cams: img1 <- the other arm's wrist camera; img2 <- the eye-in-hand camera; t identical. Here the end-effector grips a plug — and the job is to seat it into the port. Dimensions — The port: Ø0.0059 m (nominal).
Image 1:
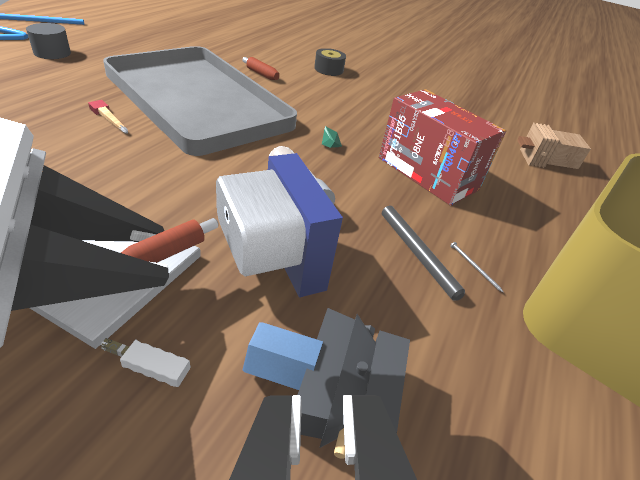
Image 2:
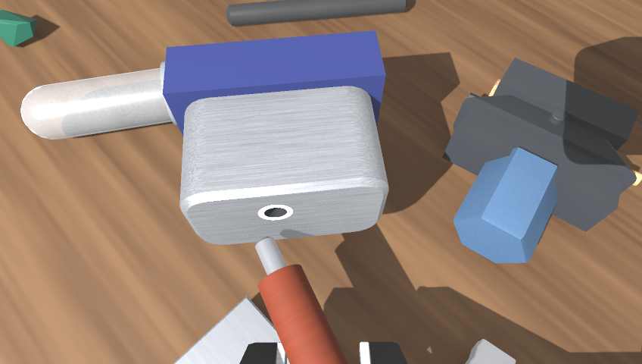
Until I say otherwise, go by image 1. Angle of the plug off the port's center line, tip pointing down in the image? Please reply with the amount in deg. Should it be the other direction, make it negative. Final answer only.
-13.0

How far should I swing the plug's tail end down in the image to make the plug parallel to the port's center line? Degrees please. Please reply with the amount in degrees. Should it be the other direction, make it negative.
-13.0

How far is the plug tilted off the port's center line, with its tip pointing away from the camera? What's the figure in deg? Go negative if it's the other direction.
15.2

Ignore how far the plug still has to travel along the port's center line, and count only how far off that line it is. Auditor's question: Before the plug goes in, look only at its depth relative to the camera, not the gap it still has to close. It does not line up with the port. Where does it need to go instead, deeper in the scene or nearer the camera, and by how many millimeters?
Nearer the camera, 7.9 mm

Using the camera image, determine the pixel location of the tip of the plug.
(216, 222)

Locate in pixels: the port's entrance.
(226, 215)

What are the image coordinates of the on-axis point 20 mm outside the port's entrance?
(186, 221)

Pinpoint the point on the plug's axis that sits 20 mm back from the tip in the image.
(181, 237)

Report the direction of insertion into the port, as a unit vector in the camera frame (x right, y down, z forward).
[0.90, -0.18, 0.38]

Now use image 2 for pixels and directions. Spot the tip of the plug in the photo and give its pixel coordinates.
(263, 240)

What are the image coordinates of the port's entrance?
(275, 212)

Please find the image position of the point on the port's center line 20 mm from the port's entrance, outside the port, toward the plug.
(280, 289)

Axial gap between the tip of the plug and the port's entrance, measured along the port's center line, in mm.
4.4 mm

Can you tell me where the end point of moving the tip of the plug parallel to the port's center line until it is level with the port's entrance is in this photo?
(262, 225)

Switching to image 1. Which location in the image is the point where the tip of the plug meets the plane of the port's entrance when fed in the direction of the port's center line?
(224, 221)
